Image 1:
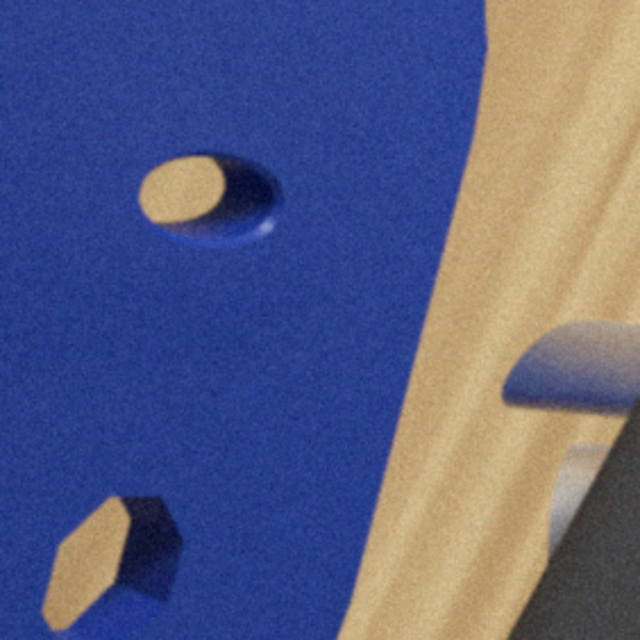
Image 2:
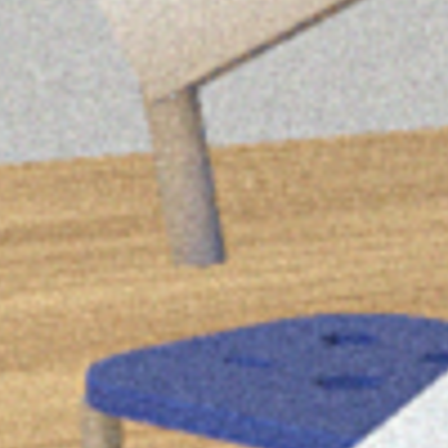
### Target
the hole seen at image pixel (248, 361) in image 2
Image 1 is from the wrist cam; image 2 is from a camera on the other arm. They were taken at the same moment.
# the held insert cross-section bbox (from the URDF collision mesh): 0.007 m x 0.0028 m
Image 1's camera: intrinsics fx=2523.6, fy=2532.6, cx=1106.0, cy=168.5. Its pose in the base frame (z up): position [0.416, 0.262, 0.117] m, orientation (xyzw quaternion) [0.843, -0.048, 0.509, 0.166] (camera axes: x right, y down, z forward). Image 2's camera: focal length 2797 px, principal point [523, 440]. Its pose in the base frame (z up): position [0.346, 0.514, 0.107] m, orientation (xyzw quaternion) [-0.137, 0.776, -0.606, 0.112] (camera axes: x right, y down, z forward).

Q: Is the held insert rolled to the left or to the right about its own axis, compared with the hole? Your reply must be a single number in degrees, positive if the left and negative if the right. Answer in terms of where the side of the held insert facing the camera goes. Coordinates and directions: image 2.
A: -30.8
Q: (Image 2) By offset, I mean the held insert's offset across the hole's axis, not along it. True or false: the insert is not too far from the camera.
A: False
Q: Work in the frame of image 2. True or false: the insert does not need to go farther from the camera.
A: True
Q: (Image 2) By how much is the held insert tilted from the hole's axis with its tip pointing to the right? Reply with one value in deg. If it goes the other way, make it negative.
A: 7.4
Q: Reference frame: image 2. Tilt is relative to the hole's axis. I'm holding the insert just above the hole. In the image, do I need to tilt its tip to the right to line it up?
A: No
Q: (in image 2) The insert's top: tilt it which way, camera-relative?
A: Away from the camera.
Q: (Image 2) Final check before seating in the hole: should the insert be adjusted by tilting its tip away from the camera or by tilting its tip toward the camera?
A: It should be adjusted by tilting its tip 9.0° toward the camera.
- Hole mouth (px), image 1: [214, 200]
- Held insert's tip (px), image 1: [544, 363]
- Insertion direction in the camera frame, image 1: [-0.87, -0.23, 0.43]
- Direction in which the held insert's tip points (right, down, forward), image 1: [-0.89, -0.03, 0.45]
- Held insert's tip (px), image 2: [199, 263]
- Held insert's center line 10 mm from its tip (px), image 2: [186, 185]
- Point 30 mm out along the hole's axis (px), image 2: [241, 109]
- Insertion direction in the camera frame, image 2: [0.01, 0.97, 0.24]
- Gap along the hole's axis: 9.8 mm
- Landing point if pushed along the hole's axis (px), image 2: [202, 341]
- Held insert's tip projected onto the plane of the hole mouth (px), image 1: [385, 309]
